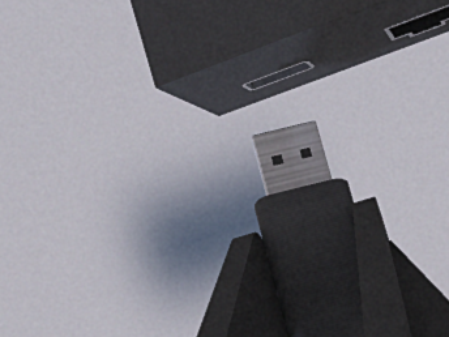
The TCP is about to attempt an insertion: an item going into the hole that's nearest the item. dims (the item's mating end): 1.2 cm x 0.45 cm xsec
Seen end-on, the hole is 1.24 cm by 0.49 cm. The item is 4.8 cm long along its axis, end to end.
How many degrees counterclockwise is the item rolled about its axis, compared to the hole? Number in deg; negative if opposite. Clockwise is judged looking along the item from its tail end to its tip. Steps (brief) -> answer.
Across its tip, its midline runs from (251, 139) to (315, 123)
Matched to the hole, that would run from (253, 142) to (313, 120)
So it's rolled about 19° clockwise
So: -19

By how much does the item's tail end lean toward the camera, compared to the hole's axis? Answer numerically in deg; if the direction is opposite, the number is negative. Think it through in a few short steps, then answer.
If it were straight, the item would be seen about 77° from end-on
It's seen about 71° from end-on
Its tail end leans 77 - 71 = 6° toward the camera, so its tip points away from the camera
So: 6

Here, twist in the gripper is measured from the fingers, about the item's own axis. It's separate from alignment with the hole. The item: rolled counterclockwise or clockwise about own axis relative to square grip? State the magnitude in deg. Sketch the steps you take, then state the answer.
Across its tip, its midline runs from (251, 139) to (315, 123)
Square in the fingers, that would run from (252, 141) to (314, 121)
So it's rolled about 12° clockwise
So: 12 degrees clockwise

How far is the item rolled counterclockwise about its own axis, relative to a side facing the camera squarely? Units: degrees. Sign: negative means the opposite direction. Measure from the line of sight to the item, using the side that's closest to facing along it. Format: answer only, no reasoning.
-5

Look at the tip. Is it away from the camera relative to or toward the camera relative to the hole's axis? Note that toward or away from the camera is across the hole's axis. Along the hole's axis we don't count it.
Toward

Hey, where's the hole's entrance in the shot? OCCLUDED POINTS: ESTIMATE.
(278, 75)

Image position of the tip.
(283, 131)

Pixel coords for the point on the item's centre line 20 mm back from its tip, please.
(311, 234)

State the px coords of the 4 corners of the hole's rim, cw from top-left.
(244, 84), (305, 61), (311, 67), (252, 89)

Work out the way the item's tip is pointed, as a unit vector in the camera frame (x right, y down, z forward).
[-0.26, -0.95, 0.19]

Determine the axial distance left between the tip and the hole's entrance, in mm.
11.8

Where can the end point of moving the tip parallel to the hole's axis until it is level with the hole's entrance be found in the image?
(265, 71)
